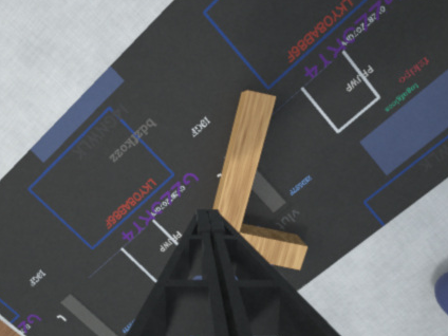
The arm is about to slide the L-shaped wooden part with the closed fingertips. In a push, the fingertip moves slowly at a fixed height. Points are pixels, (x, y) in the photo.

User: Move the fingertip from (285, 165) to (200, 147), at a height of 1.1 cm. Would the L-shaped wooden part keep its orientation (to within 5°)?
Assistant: No
